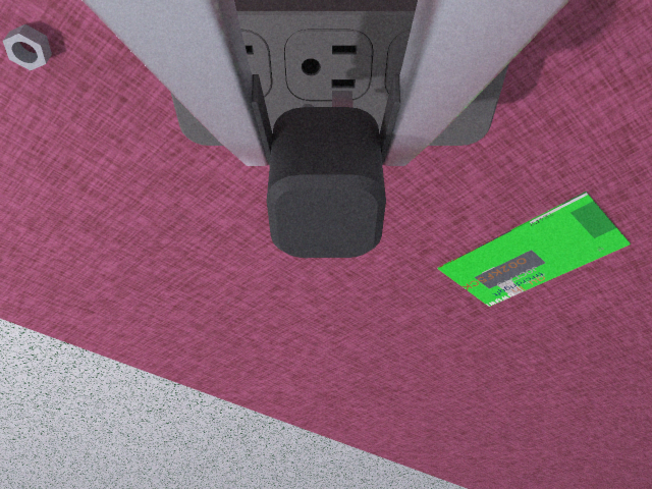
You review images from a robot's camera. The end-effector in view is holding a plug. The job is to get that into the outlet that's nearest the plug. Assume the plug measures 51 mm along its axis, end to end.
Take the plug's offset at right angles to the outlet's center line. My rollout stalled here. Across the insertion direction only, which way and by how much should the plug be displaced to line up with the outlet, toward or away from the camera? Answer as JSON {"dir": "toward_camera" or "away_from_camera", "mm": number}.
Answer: {"dir": "toward_camera", "mm": 5.4}

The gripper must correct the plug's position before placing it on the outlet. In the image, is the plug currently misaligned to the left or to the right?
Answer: To the left

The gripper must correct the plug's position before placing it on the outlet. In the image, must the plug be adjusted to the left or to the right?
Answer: To the right

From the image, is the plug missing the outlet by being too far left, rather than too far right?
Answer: Yes
